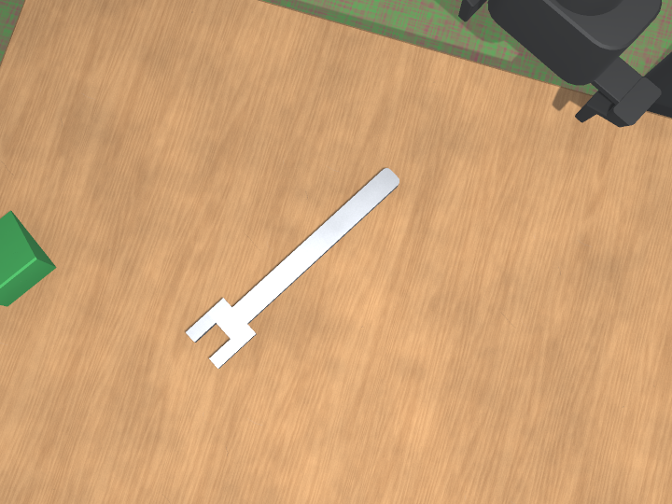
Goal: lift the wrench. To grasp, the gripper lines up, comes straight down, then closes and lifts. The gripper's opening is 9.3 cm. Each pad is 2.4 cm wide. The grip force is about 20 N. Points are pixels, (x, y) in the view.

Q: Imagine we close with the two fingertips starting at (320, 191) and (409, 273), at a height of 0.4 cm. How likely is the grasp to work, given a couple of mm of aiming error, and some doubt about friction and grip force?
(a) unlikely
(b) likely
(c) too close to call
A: b
